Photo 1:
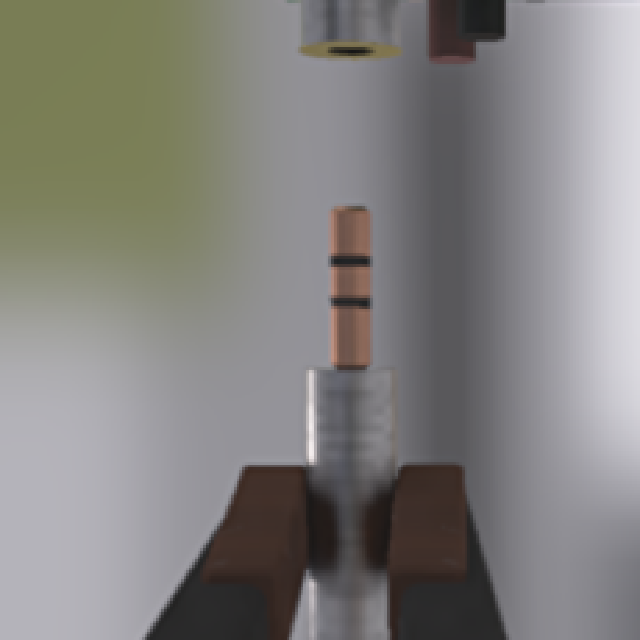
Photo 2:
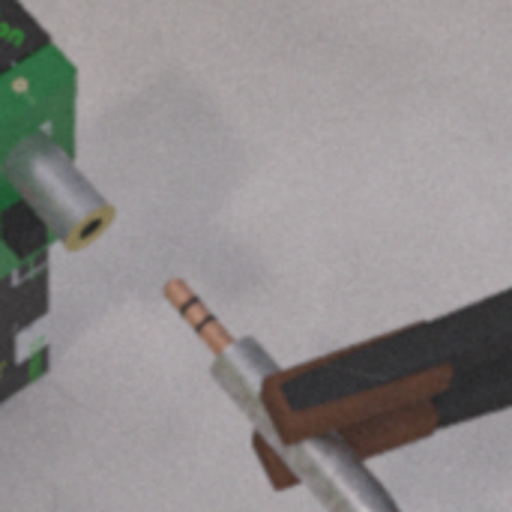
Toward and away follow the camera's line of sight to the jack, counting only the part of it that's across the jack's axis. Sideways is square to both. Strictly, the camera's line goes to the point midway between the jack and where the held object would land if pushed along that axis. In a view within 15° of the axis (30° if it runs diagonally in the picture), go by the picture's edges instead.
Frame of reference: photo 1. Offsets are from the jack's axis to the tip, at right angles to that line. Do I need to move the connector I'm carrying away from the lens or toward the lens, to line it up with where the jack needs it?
I need to move it away from the lens.
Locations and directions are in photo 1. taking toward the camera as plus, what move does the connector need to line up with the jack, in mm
-3.4 mm
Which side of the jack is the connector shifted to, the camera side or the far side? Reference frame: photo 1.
The camera side, 3.4 mm.
